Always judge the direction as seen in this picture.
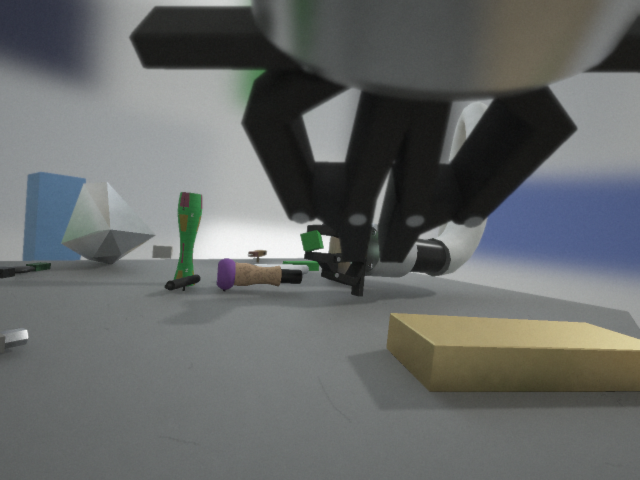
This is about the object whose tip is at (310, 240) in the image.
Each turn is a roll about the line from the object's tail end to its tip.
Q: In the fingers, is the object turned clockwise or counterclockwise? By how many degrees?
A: 18 degrees counterclockwise

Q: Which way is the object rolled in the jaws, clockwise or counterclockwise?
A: counterclockwise
